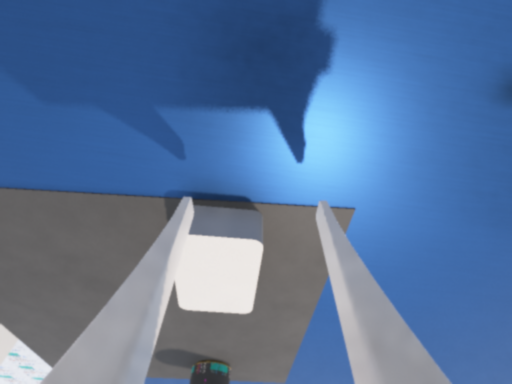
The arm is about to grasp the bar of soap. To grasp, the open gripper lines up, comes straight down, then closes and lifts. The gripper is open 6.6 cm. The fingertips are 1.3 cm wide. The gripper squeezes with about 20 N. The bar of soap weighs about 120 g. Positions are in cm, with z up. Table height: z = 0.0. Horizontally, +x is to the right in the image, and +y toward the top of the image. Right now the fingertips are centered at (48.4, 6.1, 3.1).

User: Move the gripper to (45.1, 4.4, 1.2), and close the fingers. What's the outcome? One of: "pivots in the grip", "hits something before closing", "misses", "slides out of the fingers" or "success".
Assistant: misses
